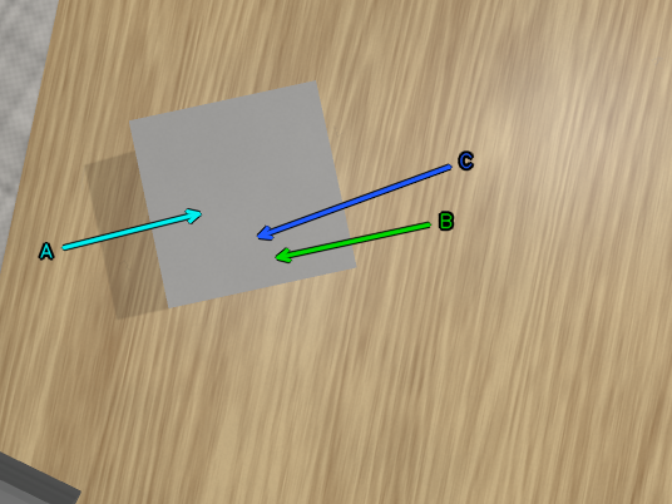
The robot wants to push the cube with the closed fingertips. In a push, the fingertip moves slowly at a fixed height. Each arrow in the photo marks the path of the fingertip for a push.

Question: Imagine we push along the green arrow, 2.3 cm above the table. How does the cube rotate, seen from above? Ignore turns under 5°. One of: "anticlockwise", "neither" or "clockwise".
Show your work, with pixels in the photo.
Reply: The push goes from (428, 224) to (278, 257).
In the photo, it goes mostly left.
The center of mass is at (247, 198).
The push's line passes below the center of mass.
Pushing left, below the center of mass, turns it clockwise.
Answer: clockwise
